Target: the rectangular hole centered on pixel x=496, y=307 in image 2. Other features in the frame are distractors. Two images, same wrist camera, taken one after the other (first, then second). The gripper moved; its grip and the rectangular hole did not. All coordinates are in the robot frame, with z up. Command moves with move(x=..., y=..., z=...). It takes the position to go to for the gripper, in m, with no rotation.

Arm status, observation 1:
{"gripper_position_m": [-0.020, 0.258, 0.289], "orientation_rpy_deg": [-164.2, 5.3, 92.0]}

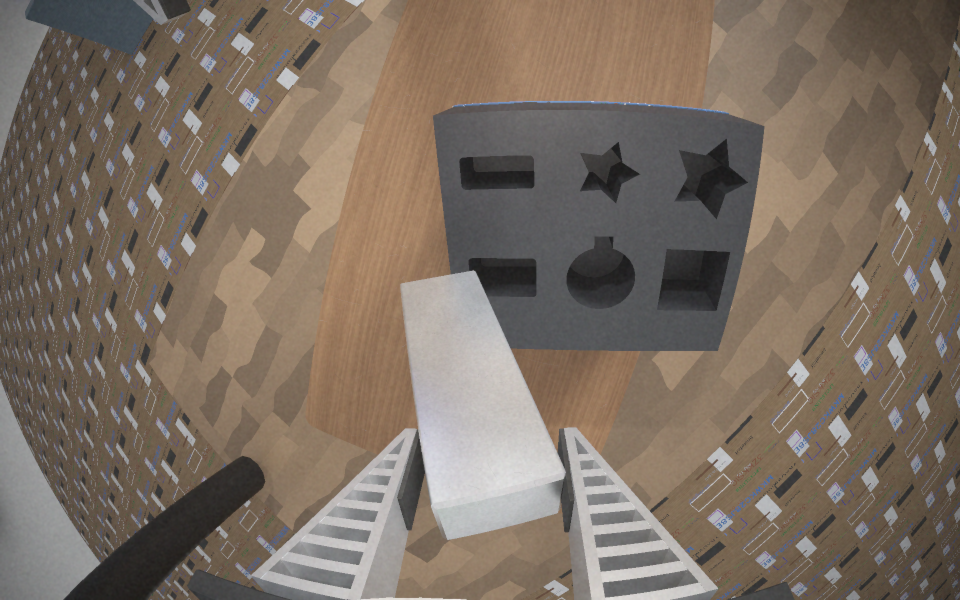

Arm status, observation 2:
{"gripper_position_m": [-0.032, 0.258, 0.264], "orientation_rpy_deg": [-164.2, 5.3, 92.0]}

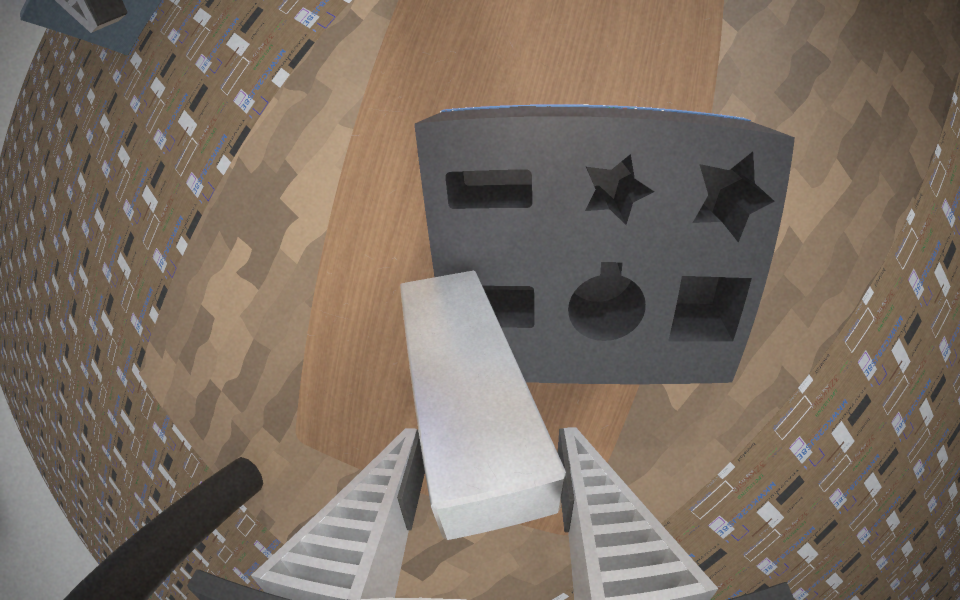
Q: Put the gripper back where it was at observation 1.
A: move(x=-0.020, y=0.258, z=0.289)

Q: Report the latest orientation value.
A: [-164.2, 5.3, 92.0]
